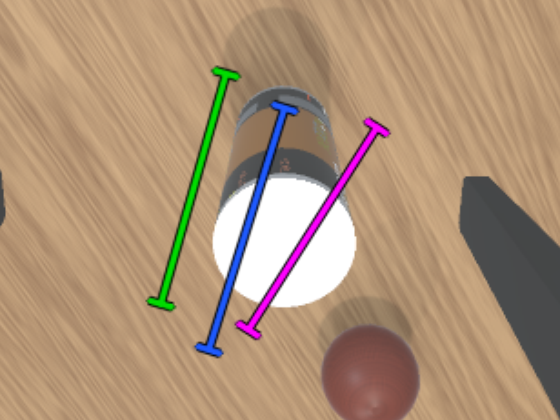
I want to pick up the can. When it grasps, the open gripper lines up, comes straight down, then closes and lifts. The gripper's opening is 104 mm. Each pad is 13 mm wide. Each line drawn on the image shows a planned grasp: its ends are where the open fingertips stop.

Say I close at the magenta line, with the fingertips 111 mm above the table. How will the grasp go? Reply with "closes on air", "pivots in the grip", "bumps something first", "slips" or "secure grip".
secure grip
